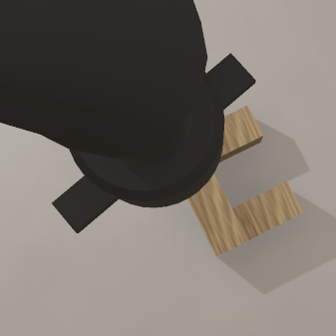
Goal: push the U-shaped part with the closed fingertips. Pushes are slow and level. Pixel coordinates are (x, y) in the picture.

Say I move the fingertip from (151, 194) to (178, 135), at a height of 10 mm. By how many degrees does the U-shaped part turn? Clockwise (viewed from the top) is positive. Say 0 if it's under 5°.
19
